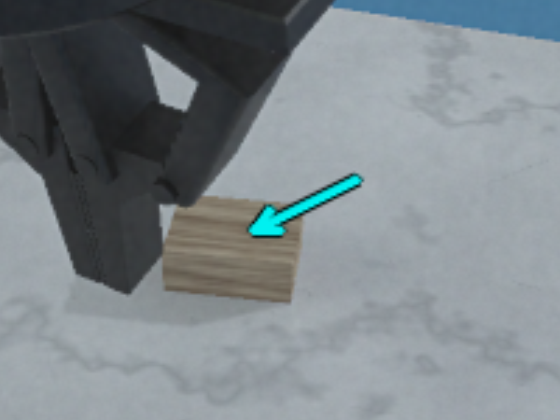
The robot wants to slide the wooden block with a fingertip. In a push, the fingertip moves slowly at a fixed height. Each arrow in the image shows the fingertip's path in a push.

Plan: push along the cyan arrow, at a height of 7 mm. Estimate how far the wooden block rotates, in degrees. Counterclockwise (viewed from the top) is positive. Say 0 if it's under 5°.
-22
